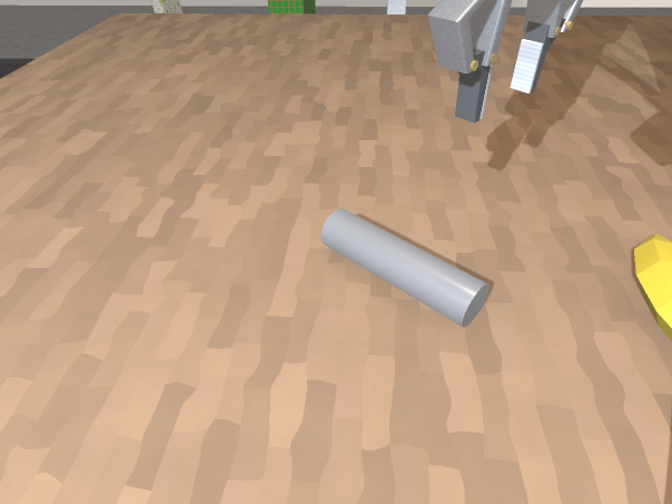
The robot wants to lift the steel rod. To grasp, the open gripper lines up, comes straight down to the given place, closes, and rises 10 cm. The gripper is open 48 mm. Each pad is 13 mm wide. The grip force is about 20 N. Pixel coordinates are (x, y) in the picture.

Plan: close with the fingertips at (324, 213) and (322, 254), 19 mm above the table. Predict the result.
It slips out as the fingers close.
